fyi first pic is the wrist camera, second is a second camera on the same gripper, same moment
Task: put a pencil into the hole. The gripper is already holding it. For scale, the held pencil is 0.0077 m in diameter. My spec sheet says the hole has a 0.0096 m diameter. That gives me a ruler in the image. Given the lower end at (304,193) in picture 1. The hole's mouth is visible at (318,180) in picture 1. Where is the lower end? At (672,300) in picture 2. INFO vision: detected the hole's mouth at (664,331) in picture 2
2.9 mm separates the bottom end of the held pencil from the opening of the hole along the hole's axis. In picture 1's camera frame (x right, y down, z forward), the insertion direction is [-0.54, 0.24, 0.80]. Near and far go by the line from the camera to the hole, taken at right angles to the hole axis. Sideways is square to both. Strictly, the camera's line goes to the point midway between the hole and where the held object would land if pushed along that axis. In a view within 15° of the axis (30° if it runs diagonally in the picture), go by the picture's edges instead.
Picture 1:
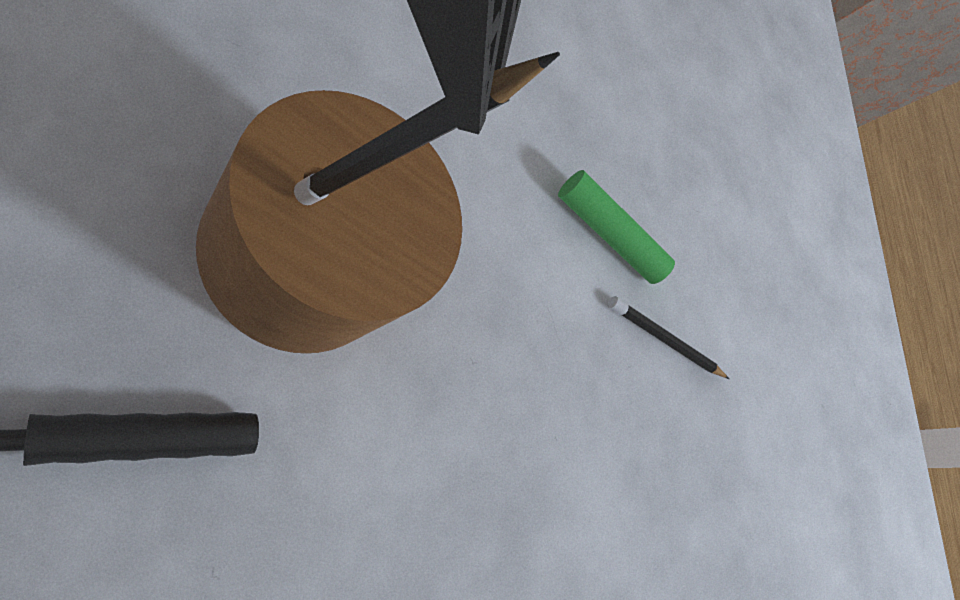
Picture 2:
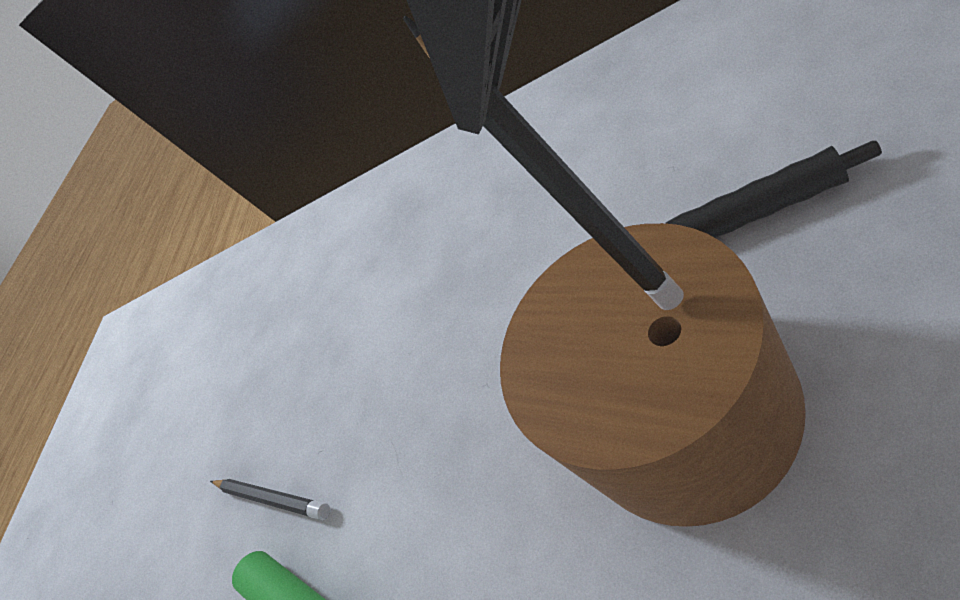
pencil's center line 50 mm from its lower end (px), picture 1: (395,143)
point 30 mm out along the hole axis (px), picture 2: (623,274)
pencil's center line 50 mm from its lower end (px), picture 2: (568,190)
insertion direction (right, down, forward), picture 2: [0.54, 0.50, 0.67]
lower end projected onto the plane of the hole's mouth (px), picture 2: (675,305)
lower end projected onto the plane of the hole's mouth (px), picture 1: (301,197)
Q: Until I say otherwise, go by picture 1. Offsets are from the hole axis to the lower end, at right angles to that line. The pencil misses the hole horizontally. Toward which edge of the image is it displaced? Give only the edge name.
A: left
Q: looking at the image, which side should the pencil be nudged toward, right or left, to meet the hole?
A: right
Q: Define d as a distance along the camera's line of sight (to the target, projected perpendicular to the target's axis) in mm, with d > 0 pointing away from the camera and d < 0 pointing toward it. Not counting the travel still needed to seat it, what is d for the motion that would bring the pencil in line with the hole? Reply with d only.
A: 8.6
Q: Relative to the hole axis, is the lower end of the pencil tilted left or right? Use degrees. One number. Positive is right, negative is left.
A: -11
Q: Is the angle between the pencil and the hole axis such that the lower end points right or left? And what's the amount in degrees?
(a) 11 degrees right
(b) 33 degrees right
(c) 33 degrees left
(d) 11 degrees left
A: d
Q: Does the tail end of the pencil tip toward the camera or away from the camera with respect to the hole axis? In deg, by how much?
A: toward, 1 degree
